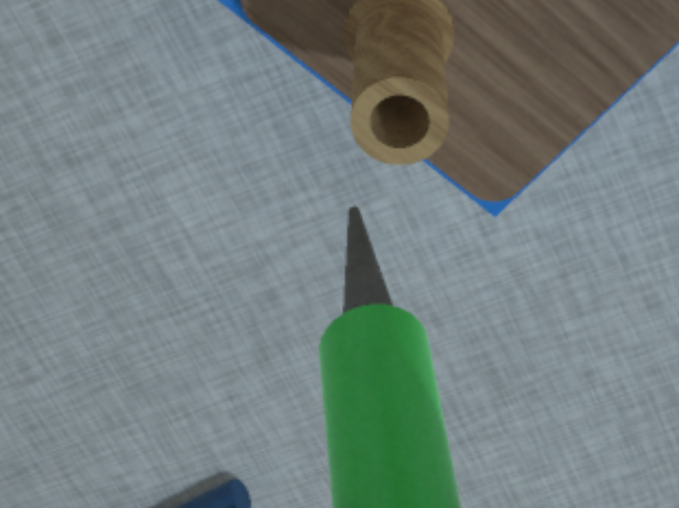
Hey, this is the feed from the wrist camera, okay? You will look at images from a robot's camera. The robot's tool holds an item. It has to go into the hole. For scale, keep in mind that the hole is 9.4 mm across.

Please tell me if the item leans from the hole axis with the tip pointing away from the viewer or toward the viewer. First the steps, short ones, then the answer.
If it were straight, the item would be seen about 31° from end-on
It's seen about 35° from end-on
Its rear end leans 35 - 31 = 4° away from the viewer, so its tip points toward the viewer
Final answer: toward
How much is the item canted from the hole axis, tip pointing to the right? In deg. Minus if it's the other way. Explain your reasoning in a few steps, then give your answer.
Tip at (354, 211)
50 mm back along its center line: (386, 436)
If it were straight, that would be at (342, 419)
The difference has a component of 44.1 px to the right
At about 7.94 px/mm, that's 44.1 / 7.94 = 5.6 mm
Its rear end leans asin(5.6 / 50) = 6° that way, so its tip points to the left
Final answer: -6
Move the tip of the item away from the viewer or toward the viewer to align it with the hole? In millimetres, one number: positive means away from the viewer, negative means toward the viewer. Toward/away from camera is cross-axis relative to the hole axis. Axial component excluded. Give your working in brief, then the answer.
Tip at (354, 211), hole at (399, 121)
Gap along the axis ≈ 2.7 mm
Pushed straight in, it lands at (354, 202)
Its miss has a component of 81.6 px away from the viewer
Scale that way ≈ 5.55 px/mm
Offset = 81.6 / 5.55 = 14.7 mm
Final answer: -14.7
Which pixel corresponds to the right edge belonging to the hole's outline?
(429, 122)
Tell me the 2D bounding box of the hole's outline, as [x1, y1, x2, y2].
[369, 95, 429, 148]
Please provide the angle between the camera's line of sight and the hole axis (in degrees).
28
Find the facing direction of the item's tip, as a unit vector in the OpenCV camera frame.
[-0.12, -0.45, 0.89]
